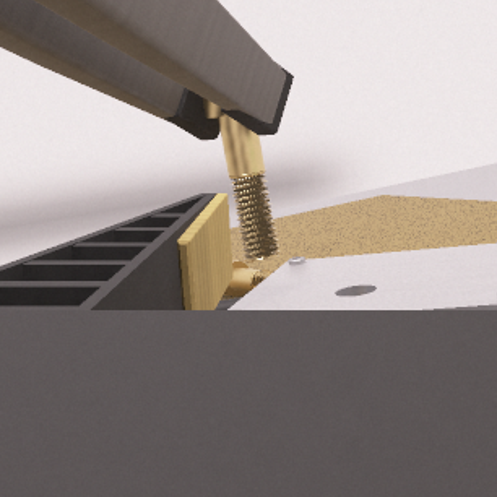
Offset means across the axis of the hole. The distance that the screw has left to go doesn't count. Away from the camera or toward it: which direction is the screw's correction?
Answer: Toward the camera.
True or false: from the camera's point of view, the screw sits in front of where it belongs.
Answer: False
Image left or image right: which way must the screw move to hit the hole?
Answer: Image right
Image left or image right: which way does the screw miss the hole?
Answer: Image left
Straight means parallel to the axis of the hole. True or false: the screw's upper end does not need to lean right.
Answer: false
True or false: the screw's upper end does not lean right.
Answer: true
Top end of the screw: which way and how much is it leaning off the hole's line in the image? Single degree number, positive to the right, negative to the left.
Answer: -2°
